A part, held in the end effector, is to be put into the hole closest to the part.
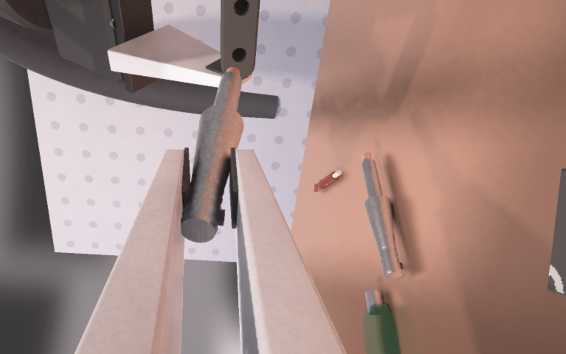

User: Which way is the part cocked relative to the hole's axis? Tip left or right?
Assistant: Right

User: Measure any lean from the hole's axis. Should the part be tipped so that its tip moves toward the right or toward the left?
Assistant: Its tip should move toward the left.

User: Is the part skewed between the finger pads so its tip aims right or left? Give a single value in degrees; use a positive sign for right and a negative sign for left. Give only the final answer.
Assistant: 8

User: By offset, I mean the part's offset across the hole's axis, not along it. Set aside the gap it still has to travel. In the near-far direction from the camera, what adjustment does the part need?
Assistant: Move it farther from the camera.

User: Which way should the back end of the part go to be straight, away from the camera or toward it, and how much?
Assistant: Away from the camera, 2 degrees.

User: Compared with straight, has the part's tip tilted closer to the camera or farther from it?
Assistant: Farther from the camera.

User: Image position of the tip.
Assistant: [233, 73]

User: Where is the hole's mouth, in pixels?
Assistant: [239, 55]

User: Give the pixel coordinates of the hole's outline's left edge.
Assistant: [232, 56]

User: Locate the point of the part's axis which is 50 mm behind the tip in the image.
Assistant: [213, 158]

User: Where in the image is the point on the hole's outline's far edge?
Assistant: [240, 62]

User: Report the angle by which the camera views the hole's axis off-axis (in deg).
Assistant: 24°

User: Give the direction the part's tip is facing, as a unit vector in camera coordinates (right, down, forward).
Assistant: [0.12, -0.69, 0.71]

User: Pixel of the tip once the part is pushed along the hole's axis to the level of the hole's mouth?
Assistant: [231, 54]

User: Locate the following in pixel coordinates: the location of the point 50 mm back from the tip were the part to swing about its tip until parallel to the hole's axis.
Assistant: [241, 160]
